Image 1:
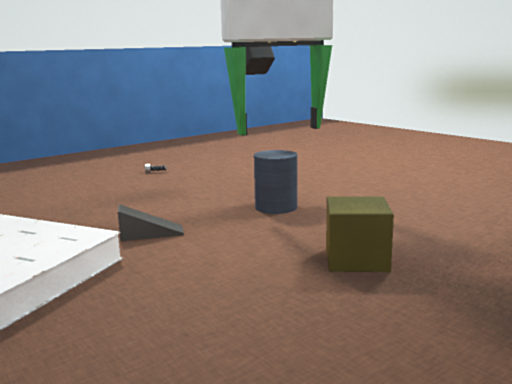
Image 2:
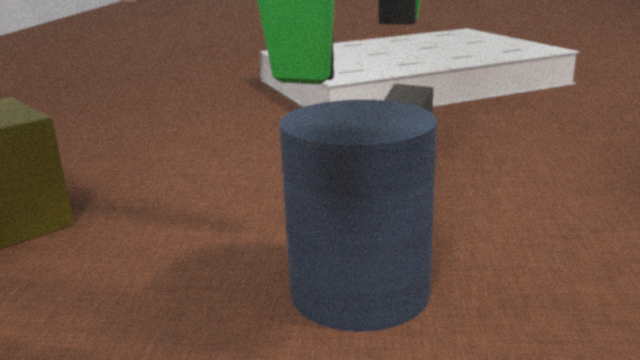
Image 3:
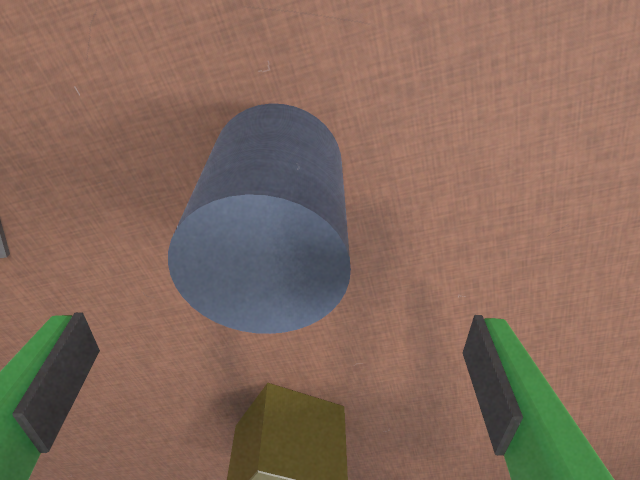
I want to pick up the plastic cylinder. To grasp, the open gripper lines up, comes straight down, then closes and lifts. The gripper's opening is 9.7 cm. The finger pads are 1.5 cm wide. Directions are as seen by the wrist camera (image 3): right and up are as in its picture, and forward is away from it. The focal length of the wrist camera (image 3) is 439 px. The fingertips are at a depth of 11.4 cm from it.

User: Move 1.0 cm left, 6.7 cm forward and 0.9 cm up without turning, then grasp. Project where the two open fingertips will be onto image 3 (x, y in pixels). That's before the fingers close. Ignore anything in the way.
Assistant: (152, 275) and (387, 277)

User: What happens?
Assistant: It slips out as the fingers close.

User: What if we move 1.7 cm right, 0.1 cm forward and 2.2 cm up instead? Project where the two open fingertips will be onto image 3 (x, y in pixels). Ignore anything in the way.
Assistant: (159, 245) and (530, 248)

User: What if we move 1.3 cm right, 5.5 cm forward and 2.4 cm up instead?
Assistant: (200, 240) and (453, 242)

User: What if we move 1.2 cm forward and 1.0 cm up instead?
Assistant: (114, 286) and (453, 289)

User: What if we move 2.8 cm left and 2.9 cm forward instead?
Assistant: (52, 312) and (350, 314)
